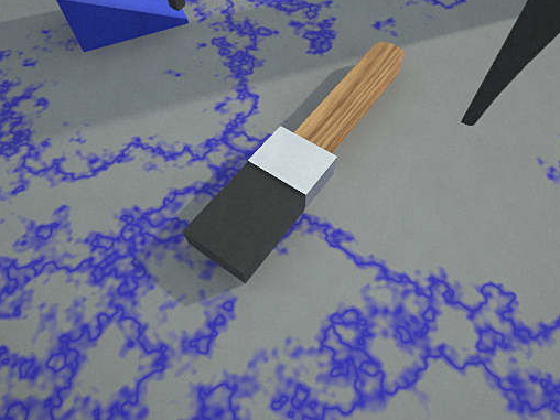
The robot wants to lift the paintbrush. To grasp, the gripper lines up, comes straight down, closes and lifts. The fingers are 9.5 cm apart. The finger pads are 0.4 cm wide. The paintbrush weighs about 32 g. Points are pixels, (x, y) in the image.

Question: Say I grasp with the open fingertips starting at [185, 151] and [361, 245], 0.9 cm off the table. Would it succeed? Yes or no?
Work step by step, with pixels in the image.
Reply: Way in: clear.
The fingers overlap it by 0.3 cm from their tips.
Width at the pads: 3.2 cm
Once gripped, the pads press on it head-on.
Weight: about 32 g
Center of mass: [306, 151], 3.3 cm horizontally from the middle of where it's gripped
The pads can hold that.
Answer: Yes
